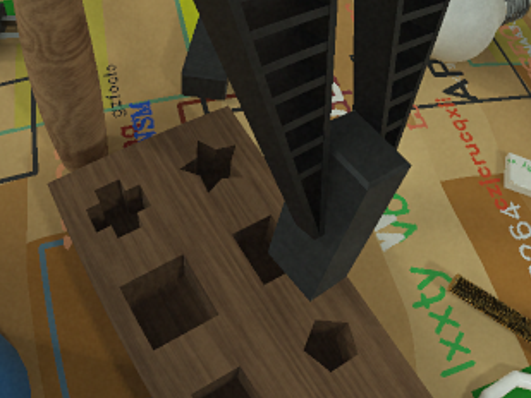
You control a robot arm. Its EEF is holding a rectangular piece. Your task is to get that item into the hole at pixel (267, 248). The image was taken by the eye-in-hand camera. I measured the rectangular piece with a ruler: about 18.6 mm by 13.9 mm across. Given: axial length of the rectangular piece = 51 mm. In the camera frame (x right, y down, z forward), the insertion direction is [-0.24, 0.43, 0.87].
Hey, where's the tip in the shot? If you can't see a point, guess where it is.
[306, 266]
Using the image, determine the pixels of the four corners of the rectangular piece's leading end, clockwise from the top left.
[271, 255], [303, 236], [340, 277], [309, 299]
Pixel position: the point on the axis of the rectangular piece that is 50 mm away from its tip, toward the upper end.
[360, 147]
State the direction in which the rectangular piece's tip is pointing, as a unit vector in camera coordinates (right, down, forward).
[-0.29, 0.54, 0.79]
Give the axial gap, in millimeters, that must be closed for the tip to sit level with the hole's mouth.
9.0 mm
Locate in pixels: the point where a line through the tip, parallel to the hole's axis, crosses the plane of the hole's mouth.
[301, 278]
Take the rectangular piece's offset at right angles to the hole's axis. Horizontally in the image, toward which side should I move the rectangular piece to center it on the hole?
The left.
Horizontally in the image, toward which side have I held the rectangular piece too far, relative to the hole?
The right.
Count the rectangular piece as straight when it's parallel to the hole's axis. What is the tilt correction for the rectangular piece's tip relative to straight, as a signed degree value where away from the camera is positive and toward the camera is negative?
+8°
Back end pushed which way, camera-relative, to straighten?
Toward the camera.
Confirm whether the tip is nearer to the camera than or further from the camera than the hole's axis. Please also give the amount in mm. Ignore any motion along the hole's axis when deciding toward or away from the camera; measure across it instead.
Nearer, 5.6 mm
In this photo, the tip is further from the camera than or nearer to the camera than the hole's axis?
Nearer
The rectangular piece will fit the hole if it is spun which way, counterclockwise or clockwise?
clockwise
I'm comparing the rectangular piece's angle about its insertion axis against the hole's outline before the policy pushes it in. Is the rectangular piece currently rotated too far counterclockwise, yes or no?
Yes.
